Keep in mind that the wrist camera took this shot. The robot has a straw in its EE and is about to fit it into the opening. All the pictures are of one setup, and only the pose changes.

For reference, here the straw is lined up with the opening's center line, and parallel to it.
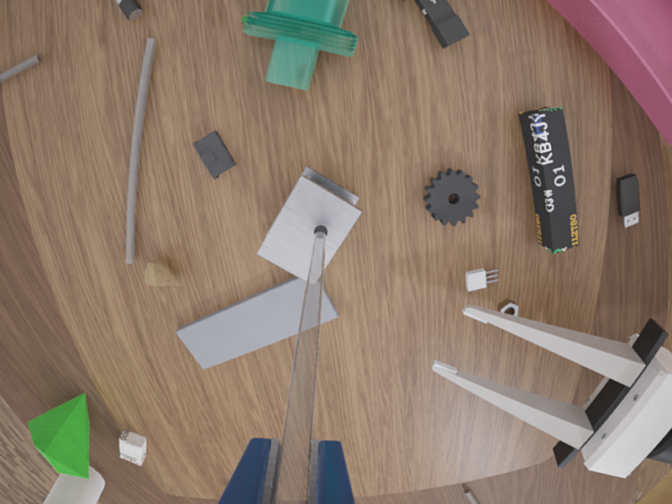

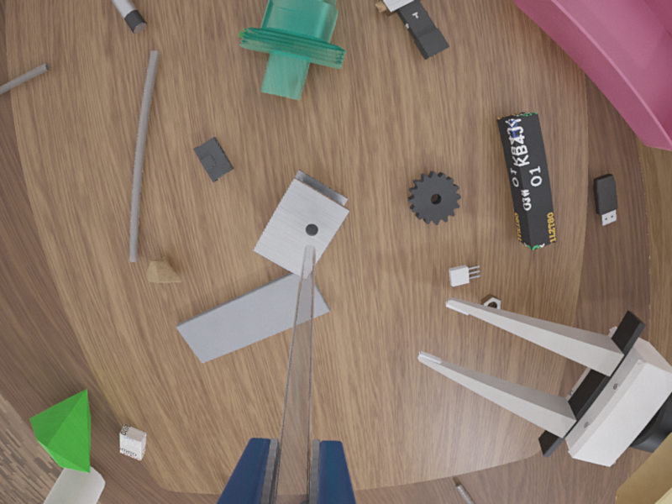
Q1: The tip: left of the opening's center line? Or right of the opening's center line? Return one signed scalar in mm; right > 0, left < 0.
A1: +0.5
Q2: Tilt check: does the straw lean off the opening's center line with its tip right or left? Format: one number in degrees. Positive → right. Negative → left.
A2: -1.1
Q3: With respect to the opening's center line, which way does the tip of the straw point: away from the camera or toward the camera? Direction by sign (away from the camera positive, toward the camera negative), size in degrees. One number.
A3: +2.1
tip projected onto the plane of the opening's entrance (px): (312, 235)

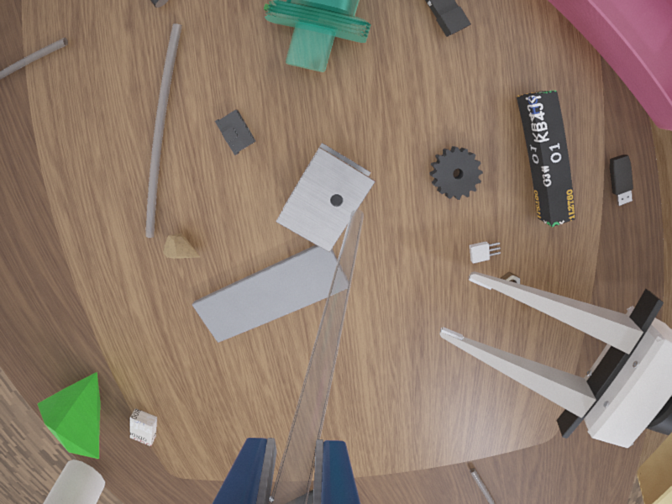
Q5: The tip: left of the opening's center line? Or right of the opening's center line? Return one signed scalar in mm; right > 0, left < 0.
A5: +9.3
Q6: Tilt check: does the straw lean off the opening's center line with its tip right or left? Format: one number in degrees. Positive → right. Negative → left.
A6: +7.6
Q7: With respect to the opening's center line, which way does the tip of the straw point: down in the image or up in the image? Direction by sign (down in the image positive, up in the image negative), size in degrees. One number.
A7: -5.6
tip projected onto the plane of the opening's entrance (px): (354, 200)

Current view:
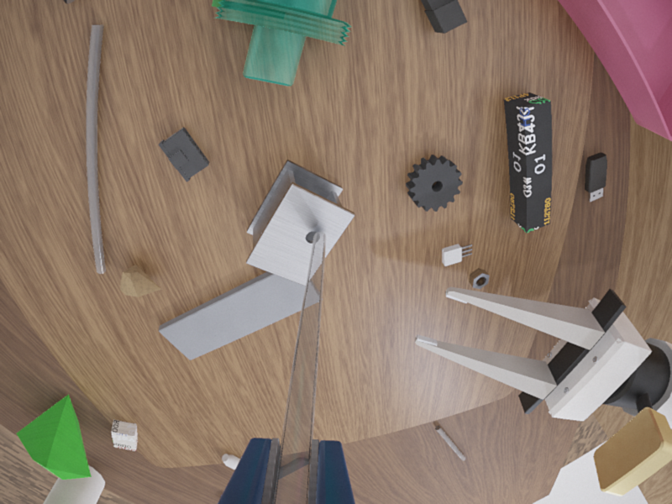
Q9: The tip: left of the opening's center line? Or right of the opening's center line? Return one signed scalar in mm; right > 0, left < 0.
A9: +3.3
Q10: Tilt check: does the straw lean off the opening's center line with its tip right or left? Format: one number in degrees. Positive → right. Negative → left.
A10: +7.5
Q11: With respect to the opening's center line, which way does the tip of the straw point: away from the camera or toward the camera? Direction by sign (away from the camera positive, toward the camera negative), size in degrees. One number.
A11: +15.1
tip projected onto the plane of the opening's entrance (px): (319, 234)

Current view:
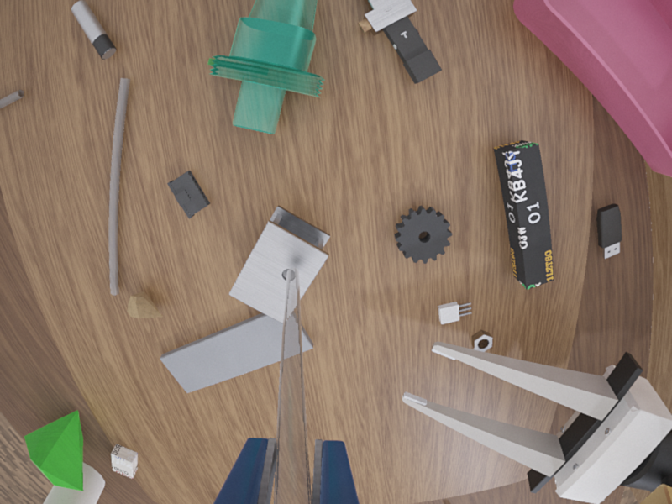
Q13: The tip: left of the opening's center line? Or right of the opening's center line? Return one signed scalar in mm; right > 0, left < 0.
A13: +1.9
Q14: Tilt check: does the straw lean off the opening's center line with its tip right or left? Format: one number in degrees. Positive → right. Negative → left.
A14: -3.3
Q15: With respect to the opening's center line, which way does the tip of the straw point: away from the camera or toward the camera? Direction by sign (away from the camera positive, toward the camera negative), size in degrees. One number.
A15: +9.7
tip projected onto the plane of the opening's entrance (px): (294, 267)

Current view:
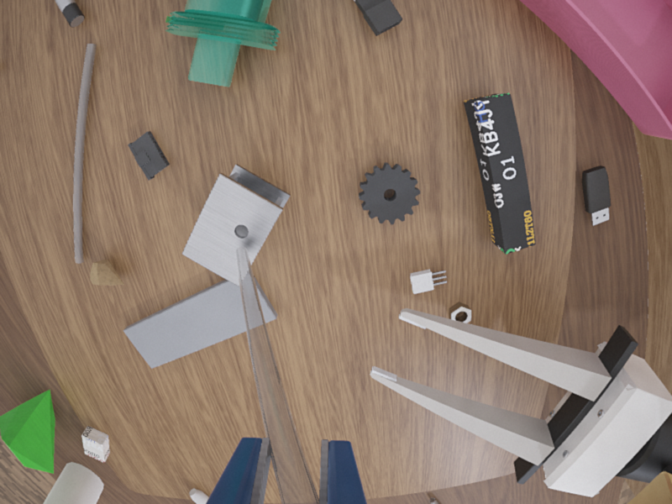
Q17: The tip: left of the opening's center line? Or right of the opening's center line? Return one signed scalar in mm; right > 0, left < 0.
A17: +0.8
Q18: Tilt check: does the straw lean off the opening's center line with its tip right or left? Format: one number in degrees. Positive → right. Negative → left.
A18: -16.6
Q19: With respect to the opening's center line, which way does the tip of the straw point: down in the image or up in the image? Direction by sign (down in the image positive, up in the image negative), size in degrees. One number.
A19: +2.6
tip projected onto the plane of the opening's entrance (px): (244, 248)
